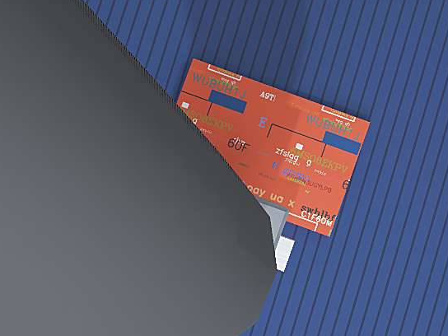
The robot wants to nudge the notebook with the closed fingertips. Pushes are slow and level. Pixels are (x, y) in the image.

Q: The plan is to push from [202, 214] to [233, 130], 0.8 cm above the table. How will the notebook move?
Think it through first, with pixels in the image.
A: In the image, it goes mostly up.
The center of mass is at [260, 147].
The push's line passes left of the center of mass.
Pushing up, left of the center of mass, turns it clockwise.
Answer: It slides, and turns clockwise by about 25° (seen from above).
